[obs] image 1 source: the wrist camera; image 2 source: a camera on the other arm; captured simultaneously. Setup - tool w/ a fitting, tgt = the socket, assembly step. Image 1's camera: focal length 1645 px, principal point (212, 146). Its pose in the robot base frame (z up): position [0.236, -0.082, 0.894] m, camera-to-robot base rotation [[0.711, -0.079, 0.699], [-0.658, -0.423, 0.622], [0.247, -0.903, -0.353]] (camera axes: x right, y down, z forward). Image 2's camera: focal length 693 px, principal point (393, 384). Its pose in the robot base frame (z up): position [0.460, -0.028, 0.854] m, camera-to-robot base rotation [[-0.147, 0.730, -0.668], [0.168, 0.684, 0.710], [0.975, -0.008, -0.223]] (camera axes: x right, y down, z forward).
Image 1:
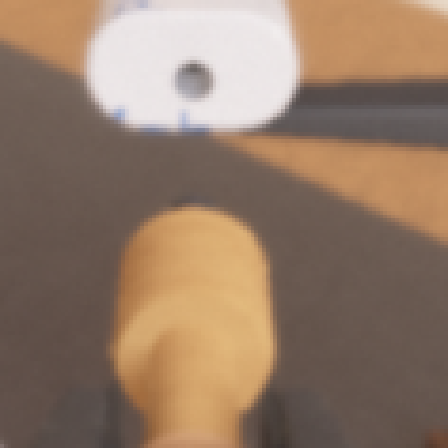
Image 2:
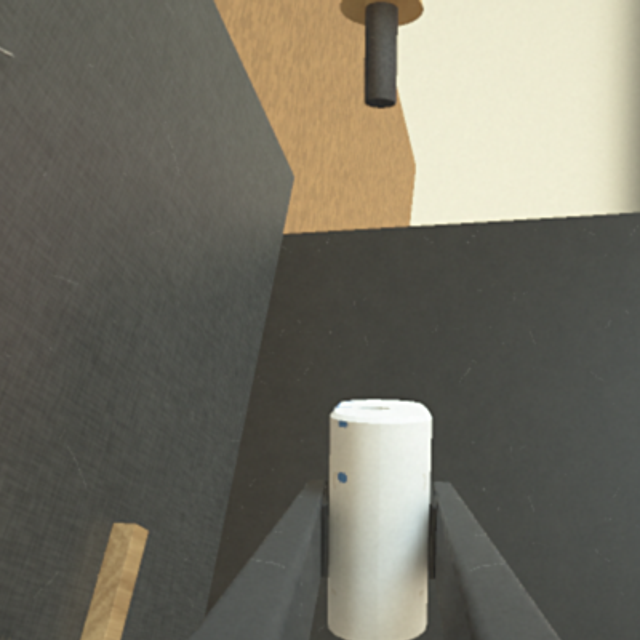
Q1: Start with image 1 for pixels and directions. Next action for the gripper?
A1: It's lined up and straight, so push it straight in.

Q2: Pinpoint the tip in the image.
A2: (193, 219)

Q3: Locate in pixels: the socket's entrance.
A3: (193, 81)

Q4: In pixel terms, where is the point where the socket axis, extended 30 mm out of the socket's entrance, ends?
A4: (193, 155)

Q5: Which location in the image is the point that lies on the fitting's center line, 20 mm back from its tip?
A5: (193, 298)

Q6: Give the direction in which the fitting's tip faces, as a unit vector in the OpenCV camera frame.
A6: [-0.01, -0.32, 0.95]

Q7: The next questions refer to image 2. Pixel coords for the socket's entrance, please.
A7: (373, 408)

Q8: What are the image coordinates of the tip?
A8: (380, 103)

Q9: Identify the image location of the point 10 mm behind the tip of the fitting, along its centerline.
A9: (381, 40)

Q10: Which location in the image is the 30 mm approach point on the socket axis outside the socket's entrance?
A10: (377, 228)

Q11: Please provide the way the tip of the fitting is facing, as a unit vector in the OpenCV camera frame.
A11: [-0.02, 1.00, 0.07]

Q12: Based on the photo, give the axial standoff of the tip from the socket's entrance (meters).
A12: 0.0502

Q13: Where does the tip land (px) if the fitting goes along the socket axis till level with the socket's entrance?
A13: (374, 408)

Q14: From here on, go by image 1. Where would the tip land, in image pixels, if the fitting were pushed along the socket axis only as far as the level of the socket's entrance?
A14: (193, 80)

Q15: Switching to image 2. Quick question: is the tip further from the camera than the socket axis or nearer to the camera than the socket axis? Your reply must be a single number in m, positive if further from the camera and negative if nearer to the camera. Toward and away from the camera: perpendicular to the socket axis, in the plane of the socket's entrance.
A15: 0.0000
